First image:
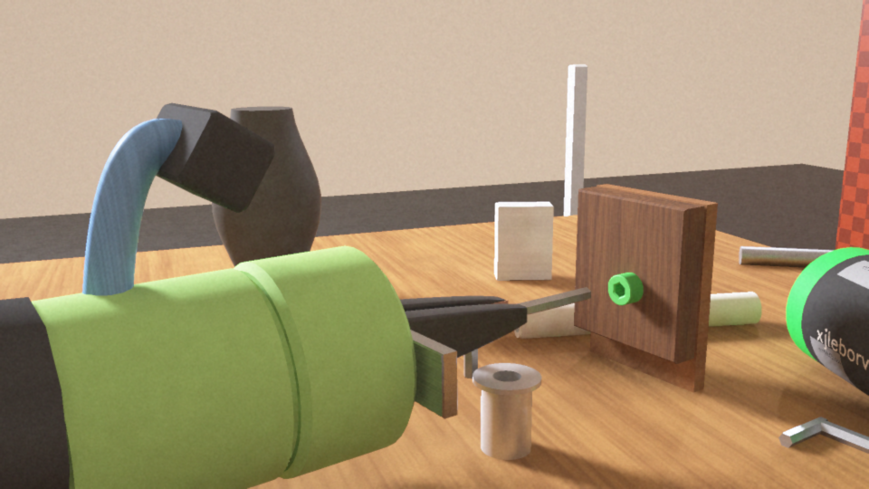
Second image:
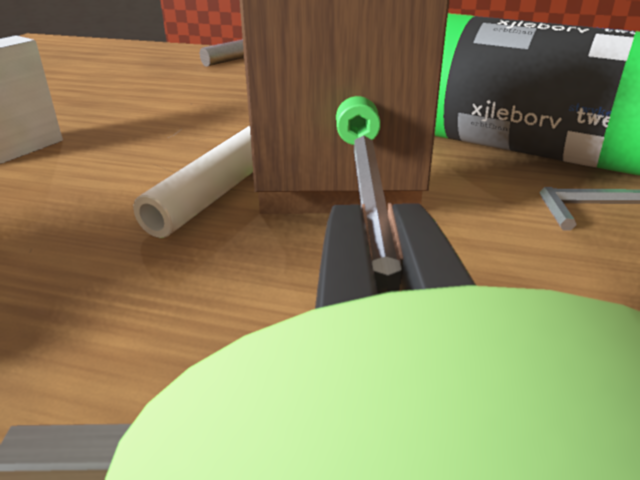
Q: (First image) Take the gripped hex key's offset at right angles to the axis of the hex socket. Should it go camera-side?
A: No.
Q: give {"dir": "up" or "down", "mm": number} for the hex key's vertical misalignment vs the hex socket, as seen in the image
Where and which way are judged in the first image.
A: {"dir": "up", "mm": 2.1}
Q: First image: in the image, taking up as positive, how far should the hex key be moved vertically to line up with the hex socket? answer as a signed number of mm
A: -2.1 mm
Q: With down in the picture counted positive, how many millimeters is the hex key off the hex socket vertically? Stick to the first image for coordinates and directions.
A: -2.1 mm
